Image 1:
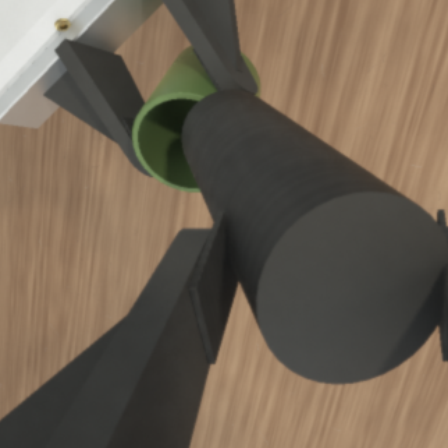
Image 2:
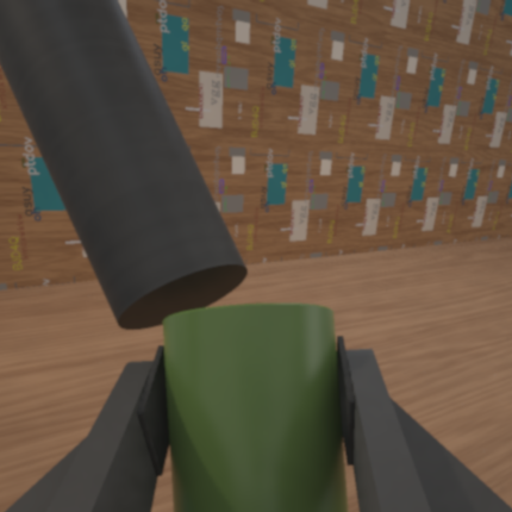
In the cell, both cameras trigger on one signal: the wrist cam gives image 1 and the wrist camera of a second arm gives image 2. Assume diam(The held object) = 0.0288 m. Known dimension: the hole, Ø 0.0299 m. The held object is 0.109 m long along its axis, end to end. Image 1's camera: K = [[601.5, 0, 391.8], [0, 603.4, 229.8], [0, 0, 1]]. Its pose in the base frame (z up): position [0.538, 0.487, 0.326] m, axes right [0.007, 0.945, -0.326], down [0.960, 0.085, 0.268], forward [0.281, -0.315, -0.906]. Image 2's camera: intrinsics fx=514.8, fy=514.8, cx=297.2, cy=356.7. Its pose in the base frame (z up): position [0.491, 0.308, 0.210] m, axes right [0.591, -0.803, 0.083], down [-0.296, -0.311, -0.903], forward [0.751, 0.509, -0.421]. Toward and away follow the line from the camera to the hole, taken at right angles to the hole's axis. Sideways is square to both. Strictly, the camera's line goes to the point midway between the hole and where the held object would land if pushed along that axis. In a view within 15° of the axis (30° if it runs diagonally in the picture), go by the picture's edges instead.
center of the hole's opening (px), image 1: (189,145)
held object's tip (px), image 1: (233,139)
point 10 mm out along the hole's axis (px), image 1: (182,160)
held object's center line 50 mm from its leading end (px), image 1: (269,183)
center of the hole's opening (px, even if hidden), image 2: (249,316)
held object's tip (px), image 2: (185,298)
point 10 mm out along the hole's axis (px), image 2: (246,266)
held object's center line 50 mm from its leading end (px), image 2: (89,93)
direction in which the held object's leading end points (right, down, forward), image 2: [0.43, 0.90, -0.08]
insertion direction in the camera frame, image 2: [0.07, 1.00, -0.05]
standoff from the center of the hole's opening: 5.5 mm
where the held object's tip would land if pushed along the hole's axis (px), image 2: (186,325)
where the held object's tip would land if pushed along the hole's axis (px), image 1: (235,131)
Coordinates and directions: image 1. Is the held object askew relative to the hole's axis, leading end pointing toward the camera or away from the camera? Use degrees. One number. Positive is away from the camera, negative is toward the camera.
19
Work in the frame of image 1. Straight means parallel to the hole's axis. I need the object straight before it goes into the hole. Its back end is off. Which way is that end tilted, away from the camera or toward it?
Toward the camera.
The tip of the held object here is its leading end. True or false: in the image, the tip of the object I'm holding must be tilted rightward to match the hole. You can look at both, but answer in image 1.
True
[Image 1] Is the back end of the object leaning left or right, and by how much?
Right, 11°
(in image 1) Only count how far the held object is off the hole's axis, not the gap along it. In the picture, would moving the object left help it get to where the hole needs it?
Yes
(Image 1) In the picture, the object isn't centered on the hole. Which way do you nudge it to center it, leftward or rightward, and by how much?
Leftward, 11.0 mm
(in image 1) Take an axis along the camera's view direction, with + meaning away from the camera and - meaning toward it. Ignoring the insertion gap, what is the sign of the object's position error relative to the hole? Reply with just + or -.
-
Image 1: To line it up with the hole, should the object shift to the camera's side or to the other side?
the other side
